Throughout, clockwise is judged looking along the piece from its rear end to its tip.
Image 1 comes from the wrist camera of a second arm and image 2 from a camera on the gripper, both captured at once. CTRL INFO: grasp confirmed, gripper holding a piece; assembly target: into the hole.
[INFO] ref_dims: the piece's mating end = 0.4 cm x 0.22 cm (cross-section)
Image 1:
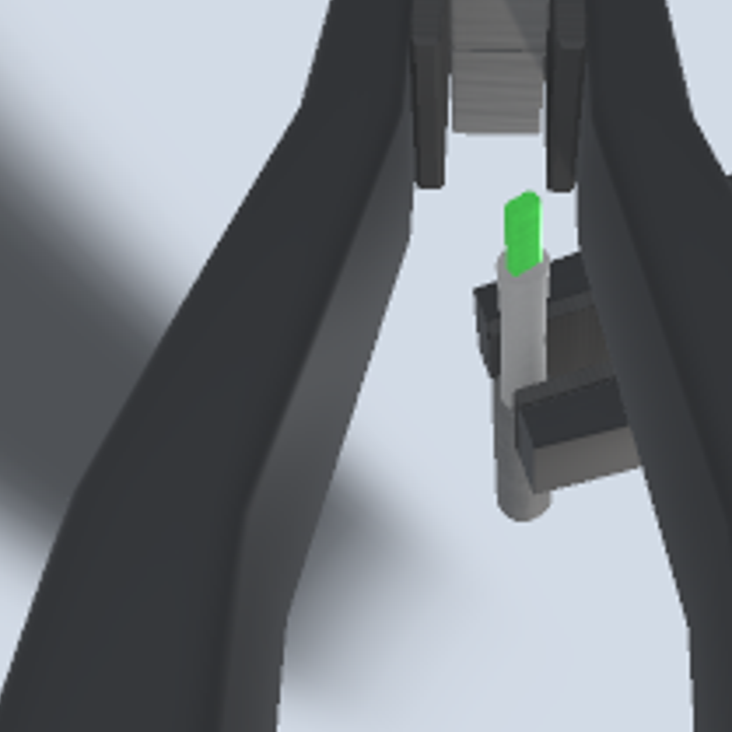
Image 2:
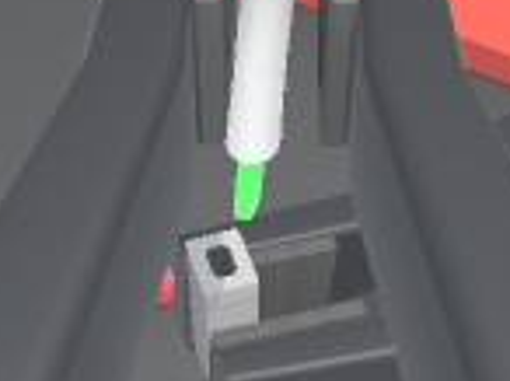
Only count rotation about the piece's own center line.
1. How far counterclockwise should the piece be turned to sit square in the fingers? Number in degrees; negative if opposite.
18
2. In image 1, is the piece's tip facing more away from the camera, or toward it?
toward
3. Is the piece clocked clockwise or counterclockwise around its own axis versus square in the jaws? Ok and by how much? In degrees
clockwise, 18°
